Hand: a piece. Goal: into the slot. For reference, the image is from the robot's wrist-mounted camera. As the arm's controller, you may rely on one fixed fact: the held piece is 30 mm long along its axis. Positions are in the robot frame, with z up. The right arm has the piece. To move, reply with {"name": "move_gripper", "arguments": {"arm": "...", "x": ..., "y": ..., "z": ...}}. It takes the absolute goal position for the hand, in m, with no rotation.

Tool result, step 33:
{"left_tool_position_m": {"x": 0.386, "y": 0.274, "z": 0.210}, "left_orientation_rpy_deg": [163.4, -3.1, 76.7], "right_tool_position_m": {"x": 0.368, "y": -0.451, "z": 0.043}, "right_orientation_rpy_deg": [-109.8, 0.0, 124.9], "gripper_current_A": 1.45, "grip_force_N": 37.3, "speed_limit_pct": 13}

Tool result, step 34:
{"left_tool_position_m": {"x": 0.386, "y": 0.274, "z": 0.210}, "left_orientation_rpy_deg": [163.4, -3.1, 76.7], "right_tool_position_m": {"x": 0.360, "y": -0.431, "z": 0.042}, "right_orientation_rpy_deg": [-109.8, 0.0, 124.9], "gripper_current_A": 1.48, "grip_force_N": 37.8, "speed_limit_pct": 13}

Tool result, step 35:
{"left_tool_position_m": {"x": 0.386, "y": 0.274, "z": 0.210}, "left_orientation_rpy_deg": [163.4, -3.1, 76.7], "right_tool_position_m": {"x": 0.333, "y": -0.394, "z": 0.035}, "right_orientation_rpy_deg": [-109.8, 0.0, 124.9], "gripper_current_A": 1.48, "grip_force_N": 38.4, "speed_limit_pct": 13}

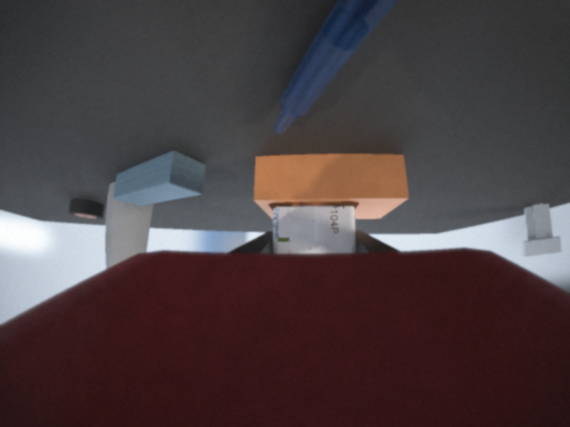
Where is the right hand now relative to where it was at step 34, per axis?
{"x": -0.027, "y": 0.037, "z": -0.007}
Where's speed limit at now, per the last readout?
13%
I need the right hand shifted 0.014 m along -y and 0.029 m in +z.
{"name": "move_gripper", "arguments": {"arm": "right", "x": 0.333, "y": -0.408, "z": 0.064}}
